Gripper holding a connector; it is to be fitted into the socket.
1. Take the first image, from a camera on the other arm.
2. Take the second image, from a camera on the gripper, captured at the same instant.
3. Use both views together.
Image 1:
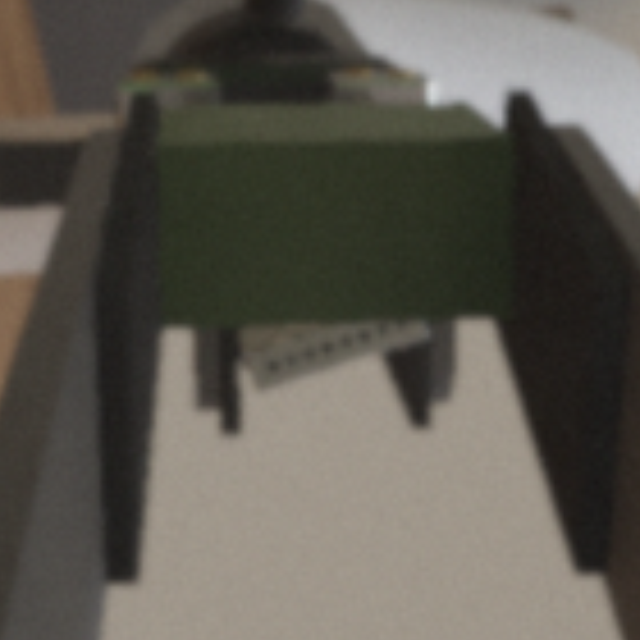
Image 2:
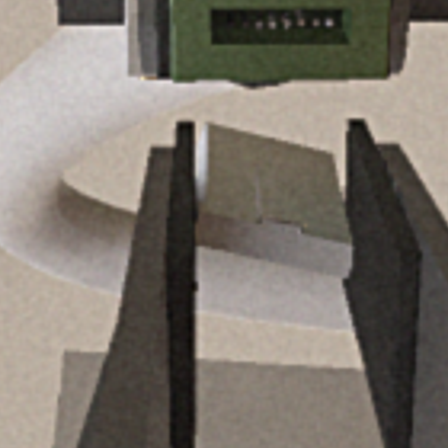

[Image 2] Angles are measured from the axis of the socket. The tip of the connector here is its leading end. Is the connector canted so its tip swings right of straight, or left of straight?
Right

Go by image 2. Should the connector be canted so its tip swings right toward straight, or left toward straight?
Left

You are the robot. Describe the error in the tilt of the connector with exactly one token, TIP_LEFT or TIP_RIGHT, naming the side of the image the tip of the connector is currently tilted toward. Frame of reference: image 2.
TIP_RIGHT

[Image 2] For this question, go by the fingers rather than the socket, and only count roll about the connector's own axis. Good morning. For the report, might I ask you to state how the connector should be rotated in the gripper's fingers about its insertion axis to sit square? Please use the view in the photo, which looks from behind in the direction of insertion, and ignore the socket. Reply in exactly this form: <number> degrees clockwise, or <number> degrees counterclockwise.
16 degrees counterclockwise

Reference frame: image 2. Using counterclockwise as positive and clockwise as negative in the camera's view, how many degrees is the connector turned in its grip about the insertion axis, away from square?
-16°

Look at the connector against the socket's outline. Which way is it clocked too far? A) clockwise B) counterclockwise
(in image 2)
A

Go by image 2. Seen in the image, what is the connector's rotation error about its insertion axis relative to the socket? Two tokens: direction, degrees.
clockwise 16

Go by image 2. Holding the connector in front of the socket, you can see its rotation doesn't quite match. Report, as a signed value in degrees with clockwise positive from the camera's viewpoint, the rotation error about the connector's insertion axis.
+16 degrees

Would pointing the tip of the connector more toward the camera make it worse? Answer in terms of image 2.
Yes

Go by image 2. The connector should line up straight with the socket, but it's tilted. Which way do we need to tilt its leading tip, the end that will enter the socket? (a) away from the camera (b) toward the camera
a

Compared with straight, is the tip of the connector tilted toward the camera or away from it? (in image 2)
The tip is tilted 10° toward the camera.

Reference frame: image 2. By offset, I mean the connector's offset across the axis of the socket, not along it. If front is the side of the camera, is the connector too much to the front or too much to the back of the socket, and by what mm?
Too much to the back, 17 mm.

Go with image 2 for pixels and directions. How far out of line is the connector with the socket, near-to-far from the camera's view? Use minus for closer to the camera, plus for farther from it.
+17 mm

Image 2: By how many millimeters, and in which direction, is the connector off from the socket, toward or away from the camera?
17 mm away from the camera

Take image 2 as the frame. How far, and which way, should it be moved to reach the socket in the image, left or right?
6 mm right

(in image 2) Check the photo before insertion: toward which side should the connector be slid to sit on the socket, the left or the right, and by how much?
The right, 6 mm

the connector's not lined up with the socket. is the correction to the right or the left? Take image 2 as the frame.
to the right
